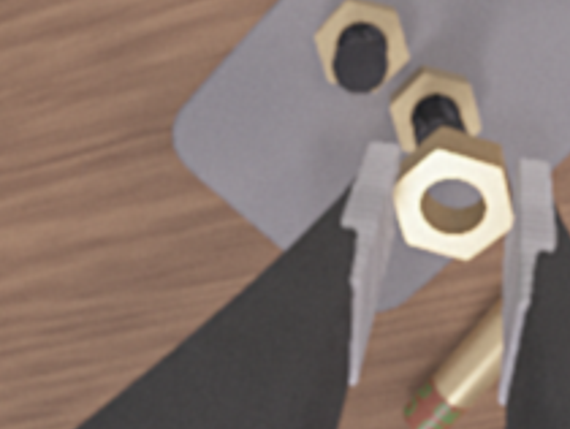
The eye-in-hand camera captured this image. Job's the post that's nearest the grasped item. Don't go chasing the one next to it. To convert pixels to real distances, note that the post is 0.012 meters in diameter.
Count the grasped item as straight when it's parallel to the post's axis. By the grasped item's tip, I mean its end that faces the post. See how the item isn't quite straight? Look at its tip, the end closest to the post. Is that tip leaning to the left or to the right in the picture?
Right

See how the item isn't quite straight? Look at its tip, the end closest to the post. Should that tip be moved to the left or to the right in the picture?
Left

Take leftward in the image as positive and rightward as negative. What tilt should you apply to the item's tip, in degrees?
11°

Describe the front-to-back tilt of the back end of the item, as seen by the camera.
Leaning away from the camera

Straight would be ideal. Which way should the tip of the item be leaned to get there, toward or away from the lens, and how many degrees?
Away from the lens, 5°

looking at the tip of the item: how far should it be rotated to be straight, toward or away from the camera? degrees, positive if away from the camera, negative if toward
+5°
